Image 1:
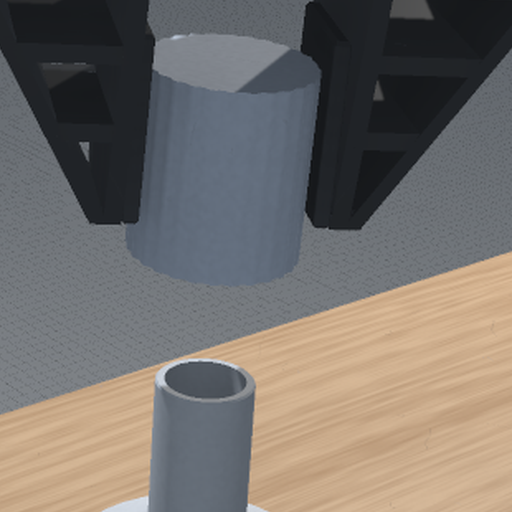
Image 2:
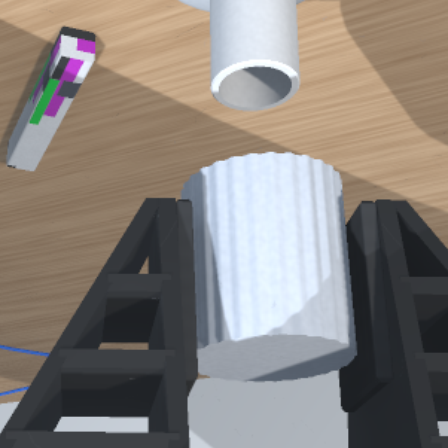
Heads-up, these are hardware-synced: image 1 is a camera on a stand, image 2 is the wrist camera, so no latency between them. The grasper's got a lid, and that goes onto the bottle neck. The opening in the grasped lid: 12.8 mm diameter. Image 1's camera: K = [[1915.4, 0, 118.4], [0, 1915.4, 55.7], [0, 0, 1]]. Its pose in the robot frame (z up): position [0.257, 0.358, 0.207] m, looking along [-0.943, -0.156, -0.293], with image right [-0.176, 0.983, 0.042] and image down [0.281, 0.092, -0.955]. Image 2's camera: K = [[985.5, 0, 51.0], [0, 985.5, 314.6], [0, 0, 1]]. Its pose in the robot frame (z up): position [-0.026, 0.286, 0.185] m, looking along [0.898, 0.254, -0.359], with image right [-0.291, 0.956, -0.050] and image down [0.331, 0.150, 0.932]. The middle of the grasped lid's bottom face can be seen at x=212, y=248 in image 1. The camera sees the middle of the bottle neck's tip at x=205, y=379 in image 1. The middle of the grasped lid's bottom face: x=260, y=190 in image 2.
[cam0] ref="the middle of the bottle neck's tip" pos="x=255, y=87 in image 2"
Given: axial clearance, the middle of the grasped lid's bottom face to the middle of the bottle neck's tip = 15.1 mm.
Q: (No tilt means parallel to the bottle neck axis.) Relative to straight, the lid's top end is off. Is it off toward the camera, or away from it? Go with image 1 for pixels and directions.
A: toward
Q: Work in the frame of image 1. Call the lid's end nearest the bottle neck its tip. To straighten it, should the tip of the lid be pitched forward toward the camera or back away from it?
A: The tip should be pitched forward toward the camera.
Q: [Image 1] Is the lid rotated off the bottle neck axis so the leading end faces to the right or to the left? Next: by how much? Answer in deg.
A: left, 2.3°
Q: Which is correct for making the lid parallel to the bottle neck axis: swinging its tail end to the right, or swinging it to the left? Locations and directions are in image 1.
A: left
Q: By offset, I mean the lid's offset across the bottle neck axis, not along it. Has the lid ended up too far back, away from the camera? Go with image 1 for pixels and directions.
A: Yes
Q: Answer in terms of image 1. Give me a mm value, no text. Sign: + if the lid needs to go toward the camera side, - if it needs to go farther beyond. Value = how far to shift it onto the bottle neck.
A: 1.0
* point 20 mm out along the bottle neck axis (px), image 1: x=215, y=208
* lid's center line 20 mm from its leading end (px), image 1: x=230, y=72
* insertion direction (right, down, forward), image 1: [-0.04, 0.96, 0.29]
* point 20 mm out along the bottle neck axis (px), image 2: x=259, y=230
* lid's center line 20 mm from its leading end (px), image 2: x=269, y=350
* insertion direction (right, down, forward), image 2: [0.05, -0.93, 0.36]
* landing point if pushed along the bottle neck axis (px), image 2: x=256, y=82
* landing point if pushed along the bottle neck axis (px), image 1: x=204, y=375
